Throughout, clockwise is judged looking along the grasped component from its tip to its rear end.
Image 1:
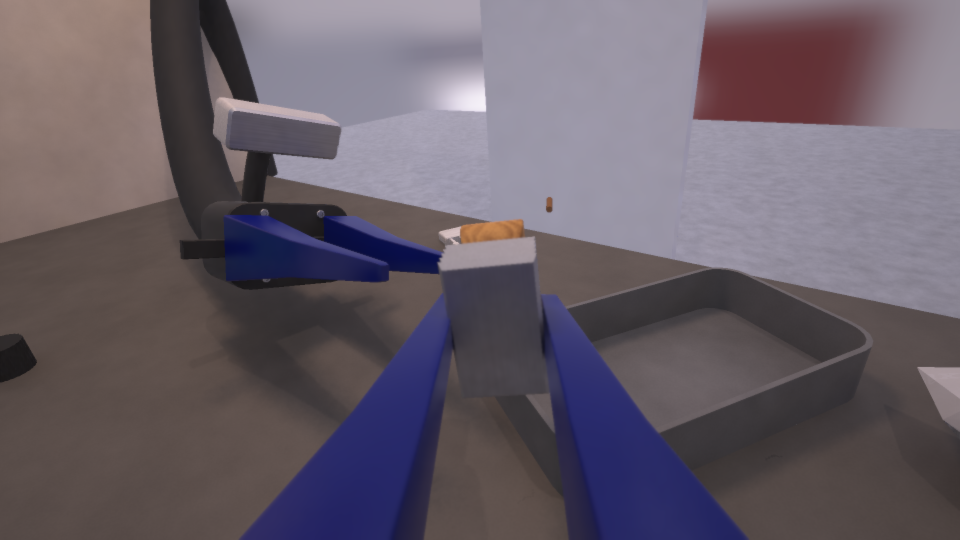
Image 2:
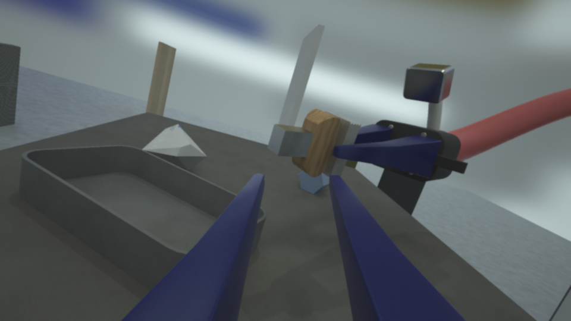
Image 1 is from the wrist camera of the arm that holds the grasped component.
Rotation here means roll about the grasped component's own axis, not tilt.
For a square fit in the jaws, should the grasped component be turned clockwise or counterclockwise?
counterclockwise
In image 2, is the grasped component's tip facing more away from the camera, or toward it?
toward
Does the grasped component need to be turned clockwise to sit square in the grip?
no
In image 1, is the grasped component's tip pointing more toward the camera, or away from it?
away
